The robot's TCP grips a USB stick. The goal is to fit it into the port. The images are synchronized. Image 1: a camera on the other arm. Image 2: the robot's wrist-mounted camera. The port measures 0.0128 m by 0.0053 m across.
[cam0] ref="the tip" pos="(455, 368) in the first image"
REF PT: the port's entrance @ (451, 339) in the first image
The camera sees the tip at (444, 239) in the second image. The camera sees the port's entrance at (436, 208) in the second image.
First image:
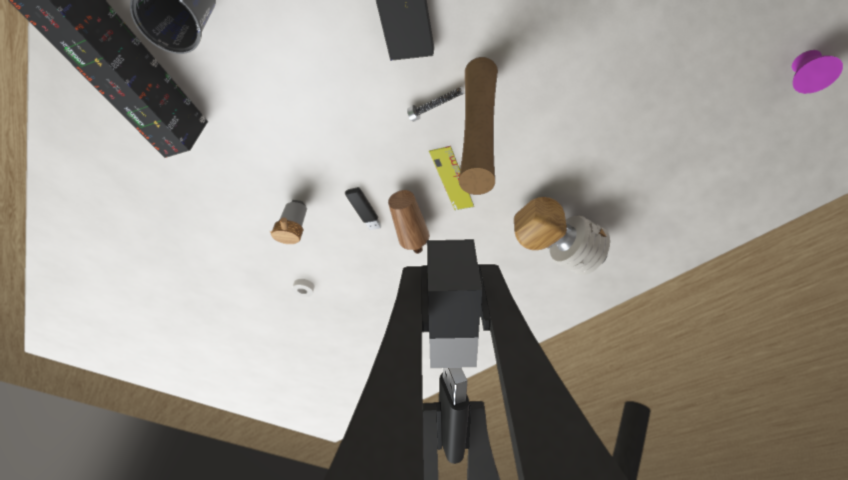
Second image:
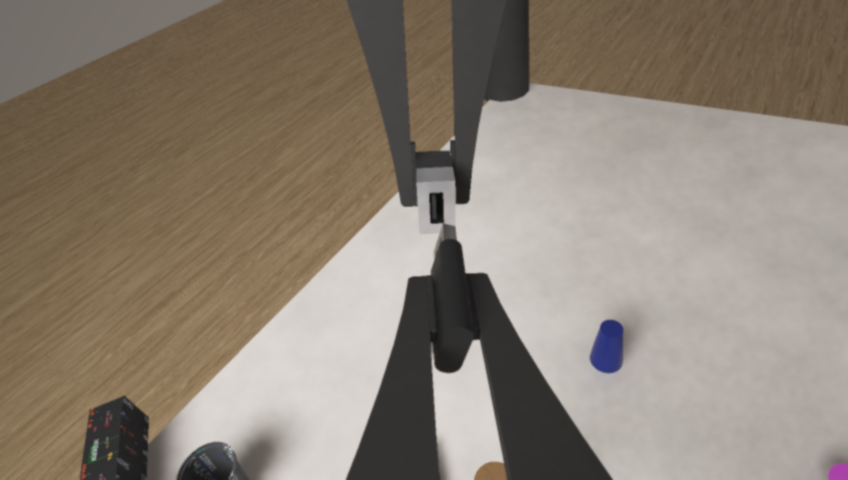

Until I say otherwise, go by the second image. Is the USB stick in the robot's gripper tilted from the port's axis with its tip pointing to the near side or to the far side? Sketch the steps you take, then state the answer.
If it were straight, the USB stick would be seen about 31° from end-on
It's seen about 33° from end-on
Its tail end leans 33 - 31 = 2° to the far side, so its tip points to the near side
=> near side
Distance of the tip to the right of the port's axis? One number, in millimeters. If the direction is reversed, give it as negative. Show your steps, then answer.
Tip at (444, 239), port at (436, 208)
Gap along the axis ≈ 17.6 mm
Pushed straight in, it lands at (441, 214)
Its miss has a component of 4.1 px right
Scale that way ≈ 2.74 px/mm
Offset = 4.1 / 2.74 = 1.5 mm
=> 1.5
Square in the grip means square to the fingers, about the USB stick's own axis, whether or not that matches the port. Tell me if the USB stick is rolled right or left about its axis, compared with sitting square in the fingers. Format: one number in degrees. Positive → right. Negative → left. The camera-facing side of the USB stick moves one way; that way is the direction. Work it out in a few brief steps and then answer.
Across its tip, its midline runs from (437, 237) to (450, 240)
Square in the fingers, that would run from (437, 239) to (451, 238)
So it's rolled about 17° right
=> 17
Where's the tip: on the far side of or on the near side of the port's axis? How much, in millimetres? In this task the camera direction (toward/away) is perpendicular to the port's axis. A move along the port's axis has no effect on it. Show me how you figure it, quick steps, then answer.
The second image: tip at (444, 239), port at (436, 208)
The first image: tip at (455, 368), port at (451, 339)
Let g be the gap along the axis, d the offset away from the second image's camera, and s the offset to the right in the second image
s ≈ 1.5 mm
In the second image it looks 10.5 mm out along the axis: 0.45 g + 0.89 d - 0.01 s = 10.5
In the first image it looks 9.3 mm out along the axis: 0.65 g - 0.76 d = 9.3
Solving: g = 17.7 mm, d = 2.9 mm
=> far side, 2.9 mm
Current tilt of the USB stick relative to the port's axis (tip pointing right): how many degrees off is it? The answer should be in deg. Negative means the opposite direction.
1
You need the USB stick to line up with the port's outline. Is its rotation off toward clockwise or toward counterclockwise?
It's off toward clockwise.
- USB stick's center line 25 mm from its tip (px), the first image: (452, 408)
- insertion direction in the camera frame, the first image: [-0.02, -0.79, -0.61]
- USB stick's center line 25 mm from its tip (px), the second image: (448, 284)
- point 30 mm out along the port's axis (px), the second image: (440, 251)
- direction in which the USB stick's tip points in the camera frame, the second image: [-0.01, -0.54, 0.84]
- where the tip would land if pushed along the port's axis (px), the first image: (456, 332)
